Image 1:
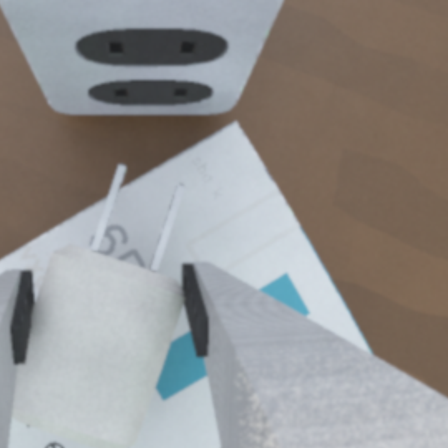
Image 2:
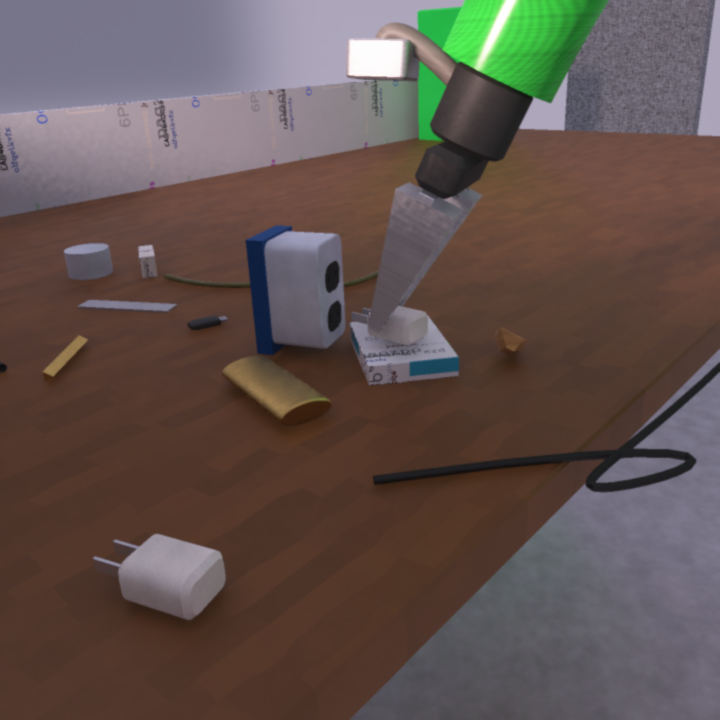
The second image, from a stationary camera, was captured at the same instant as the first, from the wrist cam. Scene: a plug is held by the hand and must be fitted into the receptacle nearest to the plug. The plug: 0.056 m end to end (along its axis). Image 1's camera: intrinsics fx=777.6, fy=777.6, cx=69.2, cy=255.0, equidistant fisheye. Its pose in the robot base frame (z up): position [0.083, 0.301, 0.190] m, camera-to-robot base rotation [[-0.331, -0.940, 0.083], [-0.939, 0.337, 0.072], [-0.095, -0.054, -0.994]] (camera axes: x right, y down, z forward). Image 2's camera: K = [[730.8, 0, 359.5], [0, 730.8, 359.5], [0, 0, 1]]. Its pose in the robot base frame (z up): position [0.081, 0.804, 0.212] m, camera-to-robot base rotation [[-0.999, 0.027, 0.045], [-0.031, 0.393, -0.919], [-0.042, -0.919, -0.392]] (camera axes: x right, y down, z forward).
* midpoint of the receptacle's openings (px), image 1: x=150, y=93
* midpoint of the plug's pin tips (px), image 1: x=151, y=175
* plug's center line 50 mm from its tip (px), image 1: x=74, y=404
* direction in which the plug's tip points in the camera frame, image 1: [0.32, -0.95, 0.02]
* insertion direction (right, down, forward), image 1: [0.01, -1.00, 0.05]
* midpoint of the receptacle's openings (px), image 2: x=334, y=316
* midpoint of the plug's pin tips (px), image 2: x=357, y=314
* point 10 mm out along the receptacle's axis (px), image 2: x=347, y=317
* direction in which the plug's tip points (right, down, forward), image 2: [-0.77, -0.22, 0.60]
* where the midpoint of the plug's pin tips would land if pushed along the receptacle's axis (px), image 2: x=334, y=312
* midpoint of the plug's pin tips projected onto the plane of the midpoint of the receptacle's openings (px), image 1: x=151, y=89
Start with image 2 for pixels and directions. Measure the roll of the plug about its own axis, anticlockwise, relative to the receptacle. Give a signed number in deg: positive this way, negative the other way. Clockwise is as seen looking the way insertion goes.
-3
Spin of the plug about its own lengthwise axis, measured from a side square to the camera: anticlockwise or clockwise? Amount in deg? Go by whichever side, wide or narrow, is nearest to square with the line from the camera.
anticlockwise, 23 deg
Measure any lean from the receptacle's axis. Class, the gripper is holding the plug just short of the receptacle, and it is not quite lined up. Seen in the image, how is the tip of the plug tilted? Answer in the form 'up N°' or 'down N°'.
up 7°
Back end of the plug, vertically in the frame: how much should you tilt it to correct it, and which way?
7°, up
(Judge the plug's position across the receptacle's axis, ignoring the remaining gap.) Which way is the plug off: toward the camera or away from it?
Toward the camera, 1.2 mm.
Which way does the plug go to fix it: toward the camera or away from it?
Away from the camera, 1.2 mm.
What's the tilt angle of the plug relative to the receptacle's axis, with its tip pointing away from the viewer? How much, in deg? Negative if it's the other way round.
17
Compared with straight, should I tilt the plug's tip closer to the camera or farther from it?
Closer to the camera.
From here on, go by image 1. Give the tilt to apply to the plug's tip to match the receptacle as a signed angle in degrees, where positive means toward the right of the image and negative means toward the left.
-18°
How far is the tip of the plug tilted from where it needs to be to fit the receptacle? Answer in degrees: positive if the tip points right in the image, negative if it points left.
+18°
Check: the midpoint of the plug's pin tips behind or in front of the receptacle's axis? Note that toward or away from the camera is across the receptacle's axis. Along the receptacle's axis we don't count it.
in front
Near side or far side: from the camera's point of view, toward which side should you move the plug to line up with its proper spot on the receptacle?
Far side
